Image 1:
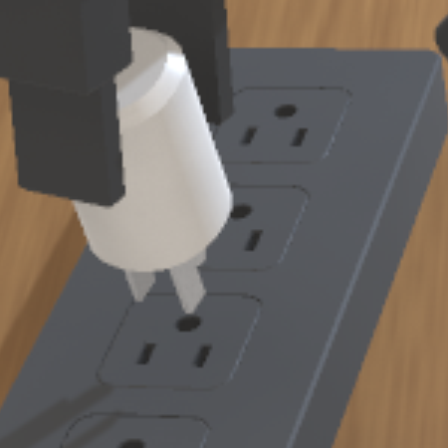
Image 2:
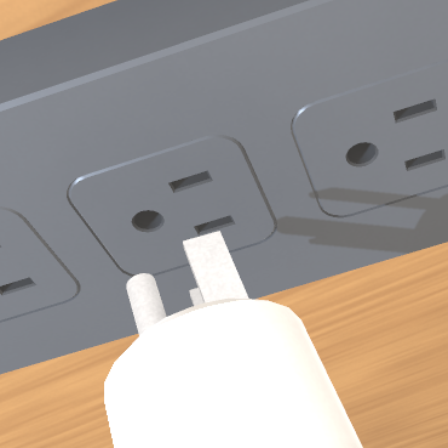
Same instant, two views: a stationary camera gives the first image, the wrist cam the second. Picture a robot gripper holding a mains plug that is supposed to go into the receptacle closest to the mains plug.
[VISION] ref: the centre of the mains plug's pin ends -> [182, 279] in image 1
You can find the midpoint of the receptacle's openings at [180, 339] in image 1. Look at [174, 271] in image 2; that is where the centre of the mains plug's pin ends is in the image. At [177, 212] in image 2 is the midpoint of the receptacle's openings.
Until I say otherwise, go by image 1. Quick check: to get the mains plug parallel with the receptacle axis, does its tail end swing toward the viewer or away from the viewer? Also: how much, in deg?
Away, 11°
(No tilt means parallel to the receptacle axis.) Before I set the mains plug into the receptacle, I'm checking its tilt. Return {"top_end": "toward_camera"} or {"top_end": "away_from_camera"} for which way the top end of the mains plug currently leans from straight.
{"top_end": "toward_camera"}
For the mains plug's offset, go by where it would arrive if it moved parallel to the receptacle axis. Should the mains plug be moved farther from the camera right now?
Yes
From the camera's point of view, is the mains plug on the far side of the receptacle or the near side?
The near side
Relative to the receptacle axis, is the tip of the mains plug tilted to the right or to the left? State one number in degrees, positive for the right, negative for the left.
7
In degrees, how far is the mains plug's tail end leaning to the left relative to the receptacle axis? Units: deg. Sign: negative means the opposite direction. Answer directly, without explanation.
7
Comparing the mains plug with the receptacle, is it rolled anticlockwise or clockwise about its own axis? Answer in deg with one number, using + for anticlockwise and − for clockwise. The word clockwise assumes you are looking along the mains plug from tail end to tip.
-16
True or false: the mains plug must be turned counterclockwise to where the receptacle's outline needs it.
True
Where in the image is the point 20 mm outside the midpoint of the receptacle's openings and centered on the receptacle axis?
[167, 264]
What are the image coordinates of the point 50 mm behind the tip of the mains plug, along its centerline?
[123, 117]
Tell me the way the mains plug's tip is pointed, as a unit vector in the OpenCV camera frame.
[0.16, 0.80, 0.58]
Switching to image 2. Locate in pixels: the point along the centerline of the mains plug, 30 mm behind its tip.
[229, 431]
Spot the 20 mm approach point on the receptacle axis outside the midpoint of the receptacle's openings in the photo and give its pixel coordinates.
[181, 299]
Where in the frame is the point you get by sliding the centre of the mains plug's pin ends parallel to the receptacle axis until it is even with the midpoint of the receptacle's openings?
[171, 202]
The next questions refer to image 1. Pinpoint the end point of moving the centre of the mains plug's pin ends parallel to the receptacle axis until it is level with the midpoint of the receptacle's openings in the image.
[193, 340]
